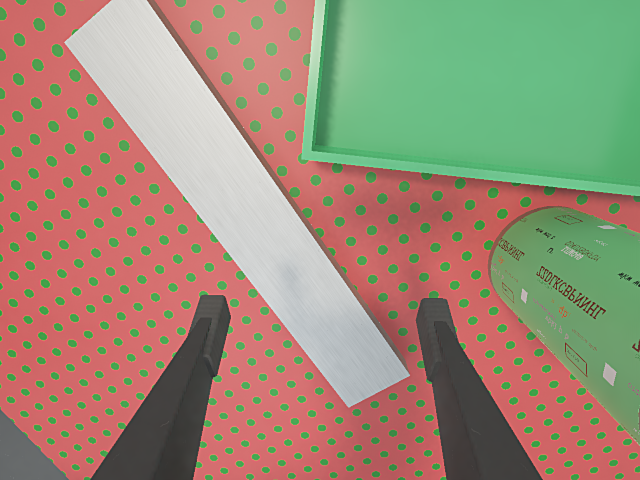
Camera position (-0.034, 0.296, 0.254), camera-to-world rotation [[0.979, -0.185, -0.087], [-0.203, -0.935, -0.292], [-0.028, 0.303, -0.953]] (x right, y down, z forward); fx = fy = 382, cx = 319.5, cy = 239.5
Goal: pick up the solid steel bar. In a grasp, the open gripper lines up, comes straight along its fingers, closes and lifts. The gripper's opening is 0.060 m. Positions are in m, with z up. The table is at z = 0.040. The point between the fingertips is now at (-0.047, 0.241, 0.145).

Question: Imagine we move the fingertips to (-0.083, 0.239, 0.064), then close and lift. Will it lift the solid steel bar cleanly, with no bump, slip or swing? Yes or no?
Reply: No

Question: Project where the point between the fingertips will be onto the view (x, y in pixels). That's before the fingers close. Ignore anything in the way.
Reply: (260, 250)
